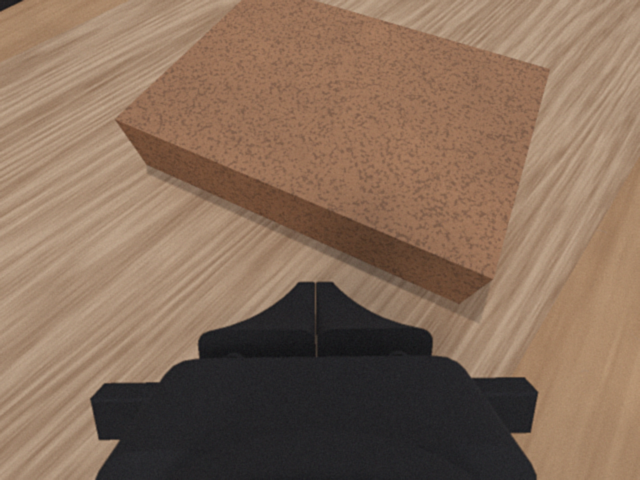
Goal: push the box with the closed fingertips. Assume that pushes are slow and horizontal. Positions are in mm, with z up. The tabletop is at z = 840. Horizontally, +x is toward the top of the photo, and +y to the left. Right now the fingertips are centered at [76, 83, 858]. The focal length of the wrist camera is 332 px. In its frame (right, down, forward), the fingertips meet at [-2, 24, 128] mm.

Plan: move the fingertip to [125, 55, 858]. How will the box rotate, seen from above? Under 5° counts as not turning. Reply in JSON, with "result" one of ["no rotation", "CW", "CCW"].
{"result": "CCW"}
